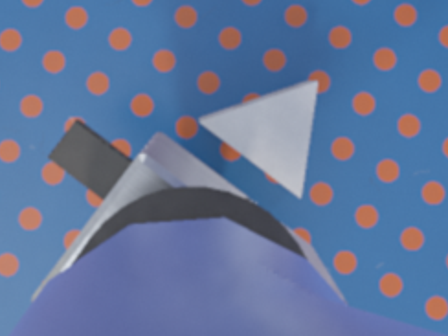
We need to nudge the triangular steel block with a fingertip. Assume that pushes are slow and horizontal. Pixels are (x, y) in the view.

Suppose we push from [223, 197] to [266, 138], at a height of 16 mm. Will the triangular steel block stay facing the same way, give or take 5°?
Yes
